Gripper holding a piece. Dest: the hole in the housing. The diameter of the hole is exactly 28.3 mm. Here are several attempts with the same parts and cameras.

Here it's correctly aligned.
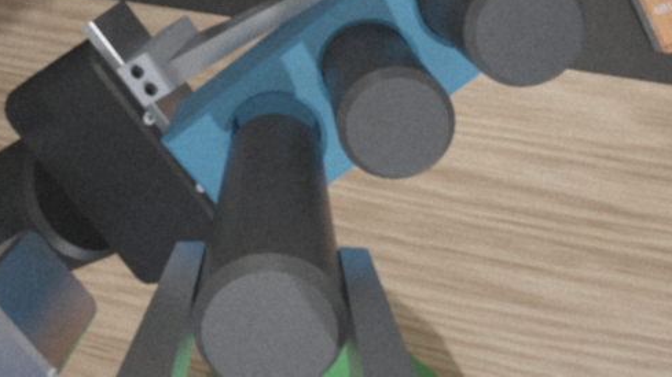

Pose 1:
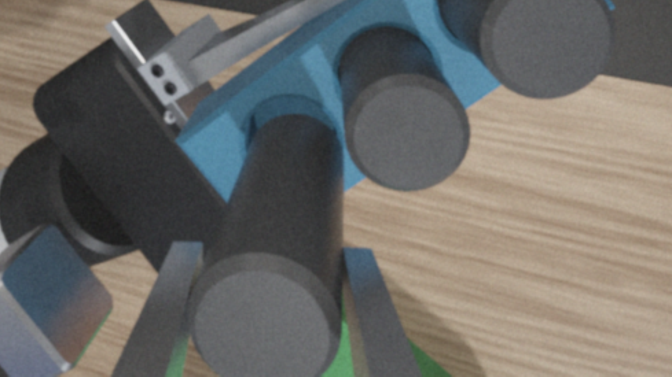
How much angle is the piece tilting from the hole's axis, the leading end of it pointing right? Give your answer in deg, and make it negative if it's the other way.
2
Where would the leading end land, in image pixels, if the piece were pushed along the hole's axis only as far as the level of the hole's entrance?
x=298, y=145

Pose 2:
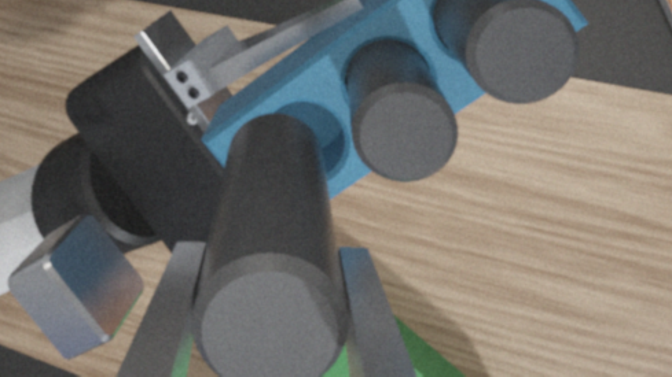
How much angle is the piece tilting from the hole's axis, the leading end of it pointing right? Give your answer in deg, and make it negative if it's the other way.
-5
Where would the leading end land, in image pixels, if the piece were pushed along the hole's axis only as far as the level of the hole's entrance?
x=283, y=116

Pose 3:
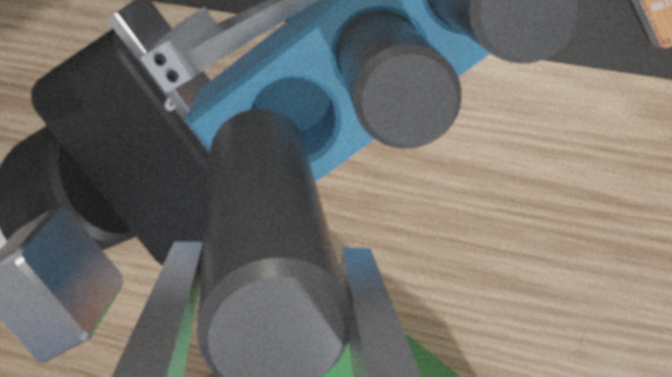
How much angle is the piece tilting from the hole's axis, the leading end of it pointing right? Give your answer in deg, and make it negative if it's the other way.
-6
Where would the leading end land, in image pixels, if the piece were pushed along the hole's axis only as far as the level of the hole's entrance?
x=260, y=120

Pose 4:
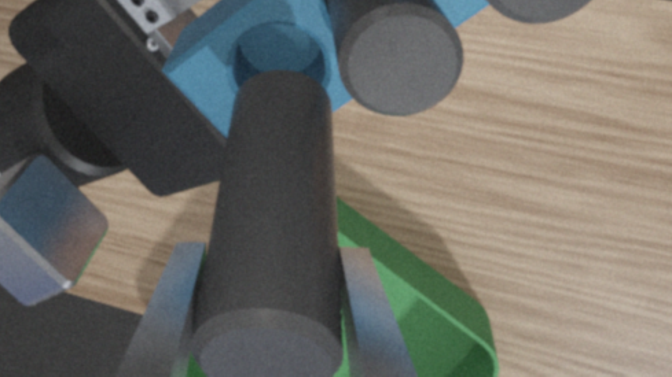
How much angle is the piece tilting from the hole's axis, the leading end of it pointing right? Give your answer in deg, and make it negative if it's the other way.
1
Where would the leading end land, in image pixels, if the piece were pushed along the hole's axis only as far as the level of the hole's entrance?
x=283, y=80

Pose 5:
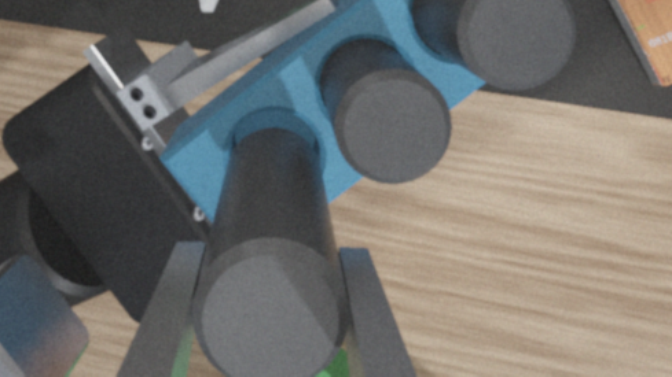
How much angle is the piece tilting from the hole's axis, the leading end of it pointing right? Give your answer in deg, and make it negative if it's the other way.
0
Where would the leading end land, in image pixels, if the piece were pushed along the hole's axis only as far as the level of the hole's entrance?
x=274, y=159

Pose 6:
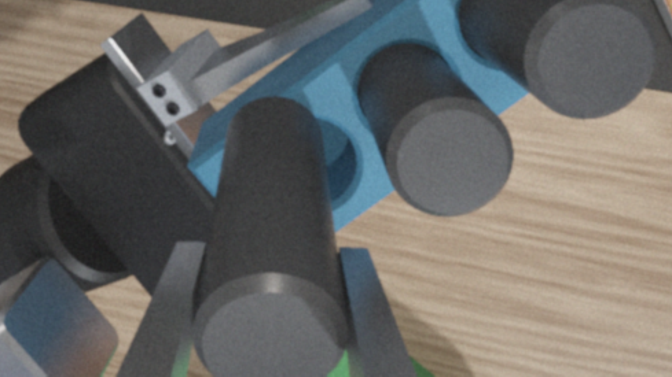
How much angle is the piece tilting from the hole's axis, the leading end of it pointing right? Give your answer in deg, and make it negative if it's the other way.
0
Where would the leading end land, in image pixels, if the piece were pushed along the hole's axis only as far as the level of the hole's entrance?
x=274, y=133

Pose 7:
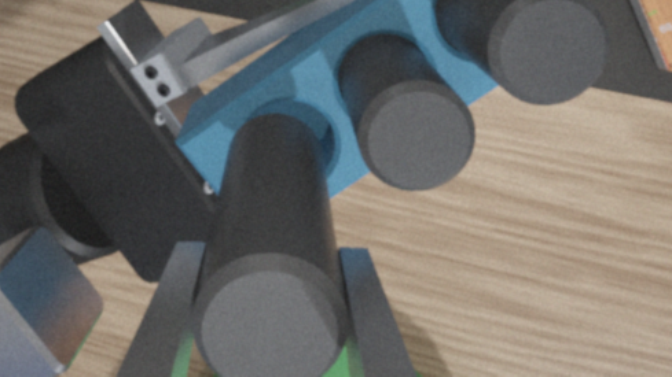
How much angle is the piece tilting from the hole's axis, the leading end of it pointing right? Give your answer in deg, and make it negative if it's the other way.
0
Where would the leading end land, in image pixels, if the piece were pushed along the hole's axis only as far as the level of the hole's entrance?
x=275, y=138
